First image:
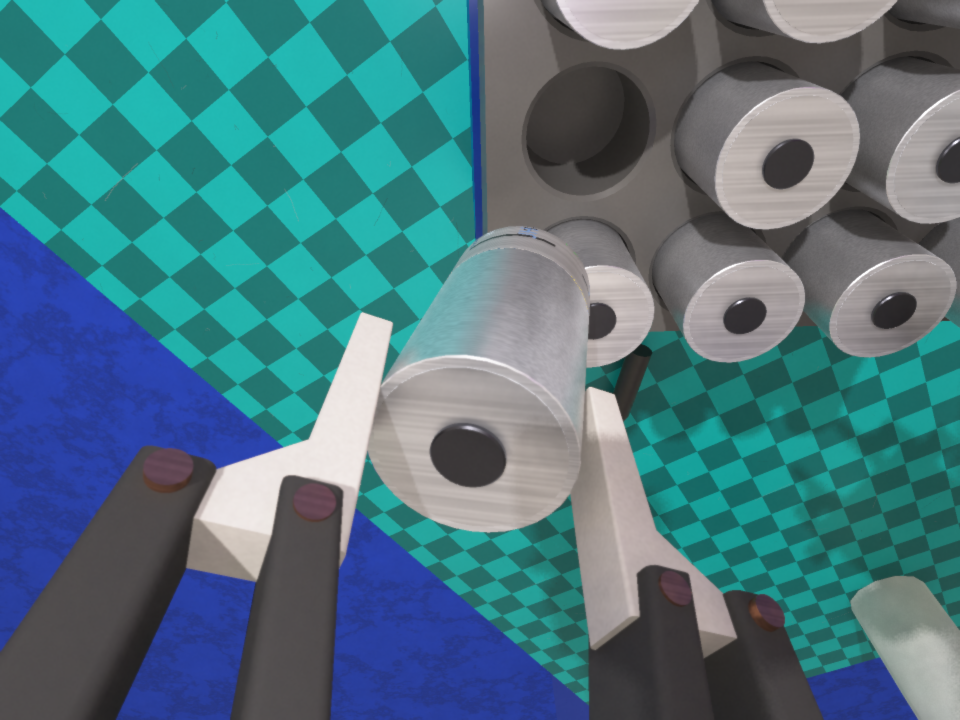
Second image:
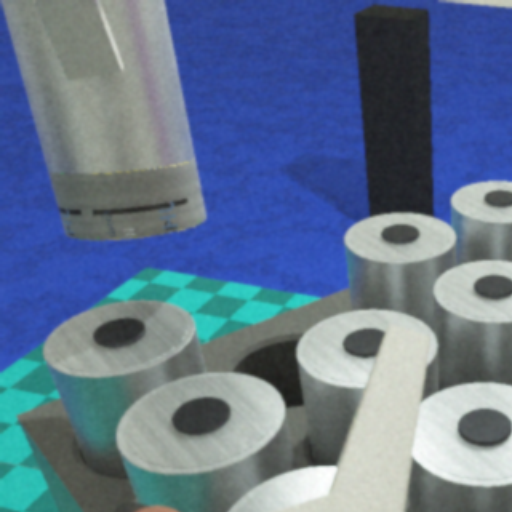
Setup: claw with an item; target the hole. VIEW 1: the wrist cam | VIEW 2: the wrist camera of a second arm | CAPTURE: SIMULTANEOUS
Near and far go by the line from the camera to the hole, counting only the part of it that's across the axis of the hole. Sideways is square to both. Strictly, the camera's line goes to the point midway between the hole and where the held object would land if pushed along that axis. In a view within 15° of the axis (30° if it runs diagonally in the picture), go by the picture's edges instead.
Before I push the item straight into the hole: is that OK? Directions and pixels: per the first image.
No. Tilt the item's back end 9° right and 10° away from the camera, pivoting on its tip. Move the item 29.7 mm right and 13.9 mm toward the camera. Then guide it straight in.
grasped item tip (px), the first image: (520,293)
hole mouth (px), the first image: (588,136)
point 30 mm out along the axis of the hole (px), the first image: (611,170)
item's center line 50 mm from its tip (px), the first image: (482,411)
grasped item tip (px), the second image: (138,226)
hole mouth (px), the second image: (291,368)
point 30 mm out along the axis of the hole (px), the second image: (276,277)
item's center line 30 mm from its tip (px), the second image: (109,100)
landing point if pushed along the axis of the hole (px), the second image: (176,366)
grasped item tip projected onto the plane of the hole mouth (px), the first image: (507,222)
